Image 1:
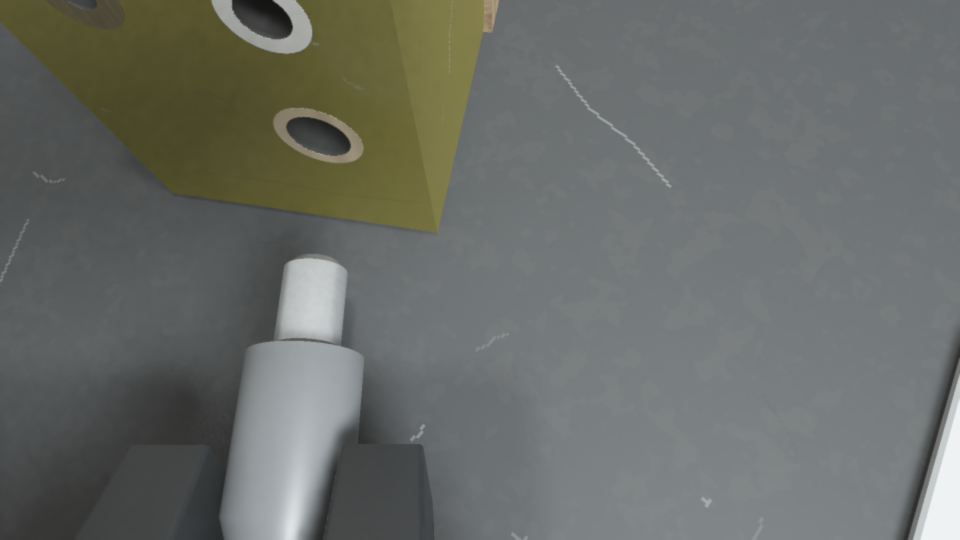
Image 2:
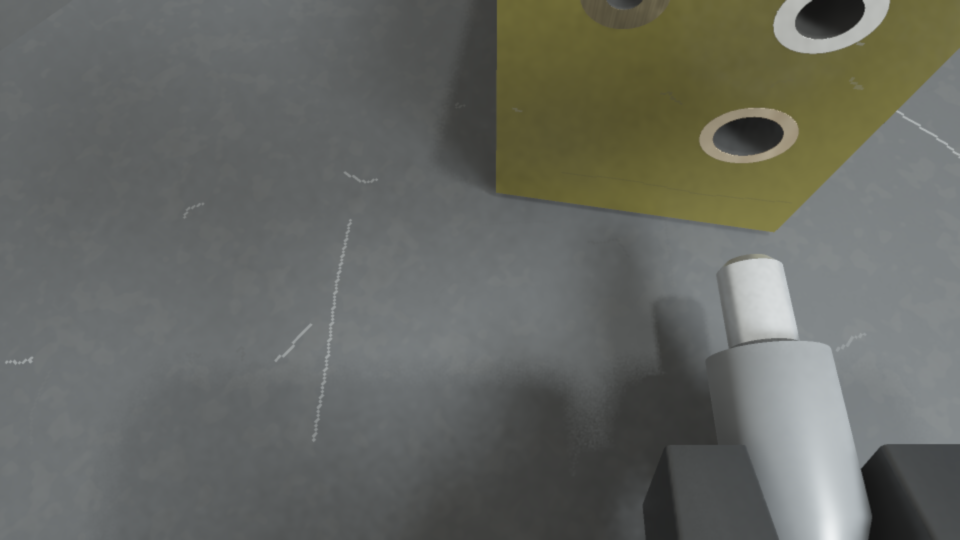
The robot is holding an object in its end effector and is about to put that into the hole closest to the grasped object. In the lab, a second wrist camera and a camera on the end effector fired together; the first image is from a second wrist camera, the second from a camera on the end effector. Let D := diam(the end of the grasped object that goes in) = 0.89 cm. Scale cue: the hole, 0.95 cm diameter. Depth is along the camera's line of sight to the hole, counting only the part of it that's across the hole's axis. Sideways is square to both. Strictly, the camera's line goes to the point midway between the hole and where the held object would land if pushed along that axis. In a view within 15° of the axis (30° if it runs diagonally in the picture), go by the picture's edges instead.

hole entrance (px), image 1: [318, 137]
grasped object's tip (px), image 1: [317, 262]
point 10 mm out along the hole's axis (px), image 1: [299, 196]
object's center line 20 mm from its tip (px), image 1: [300, 401]
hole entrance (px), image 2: [747, 137]
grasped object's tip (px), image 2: [747, 262]
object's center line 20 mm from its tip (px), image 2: [774, 401]
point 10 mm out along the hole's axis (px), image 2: [747, 196]
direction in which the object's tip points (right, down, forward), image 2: [0.00, -0.92, 0.39]
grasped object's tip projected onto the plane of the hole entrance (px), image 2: [747, 165]
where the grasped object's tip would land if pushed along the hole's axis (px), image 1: [347, 165]
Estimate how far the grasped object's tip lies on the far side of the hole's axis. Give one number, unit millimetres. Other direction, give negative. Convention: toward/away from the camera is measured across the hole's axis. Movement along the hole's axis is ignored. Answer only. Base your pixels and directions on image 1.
+5.2
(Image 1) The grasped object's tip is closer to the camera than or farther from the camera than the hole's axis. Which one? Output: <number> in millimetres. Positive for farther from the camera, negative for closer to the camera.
+5.2
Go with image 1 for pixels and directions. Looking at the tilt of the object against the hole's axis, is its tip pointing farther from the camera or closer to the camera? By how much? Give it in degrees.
4.5° farther
